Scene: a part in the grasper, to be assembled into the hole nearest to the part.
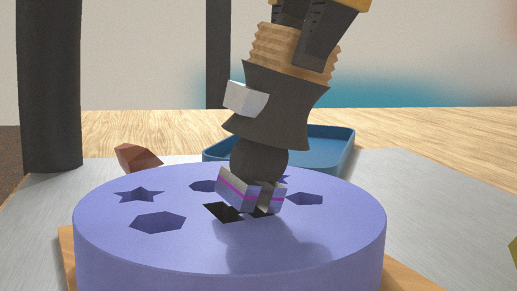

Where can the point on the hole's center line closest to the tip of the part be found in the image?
(238, 199)
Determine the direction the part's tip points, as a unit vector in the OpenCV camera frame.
[-0.30, 0.93, 0.19]
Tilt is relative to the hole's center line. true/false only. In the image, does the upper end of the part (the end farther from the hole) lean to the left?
false
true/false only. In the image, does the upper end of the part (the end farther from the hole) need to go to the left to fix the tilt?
true
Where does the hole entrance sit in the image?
(237, 209)
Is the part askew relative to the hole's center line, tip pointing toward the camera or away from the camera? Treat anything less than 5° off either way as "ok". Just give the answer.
ok
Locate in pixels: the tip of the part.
(245, 202)
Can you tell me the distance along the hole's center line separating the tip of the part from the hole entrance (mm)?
5 mm
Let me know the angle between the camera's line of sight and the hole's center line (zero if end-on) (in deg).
69°
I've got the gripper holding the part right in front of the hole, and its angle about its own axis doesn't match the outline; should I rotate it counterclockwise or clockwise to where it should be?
Rotate it 8° clockwise.
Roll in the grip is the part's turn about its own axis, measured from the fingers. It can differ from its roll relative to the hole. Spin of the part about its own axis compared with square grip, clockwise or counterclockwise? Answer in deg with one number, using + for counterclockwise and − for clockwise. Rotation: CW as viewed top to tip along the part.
20
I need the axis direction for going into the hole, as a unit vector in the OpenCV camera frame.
[-0.03, 0.97, 0.22]
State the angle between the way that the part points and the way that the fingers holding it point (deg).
0°
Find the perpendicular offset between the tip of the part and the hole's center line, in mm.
6 mm
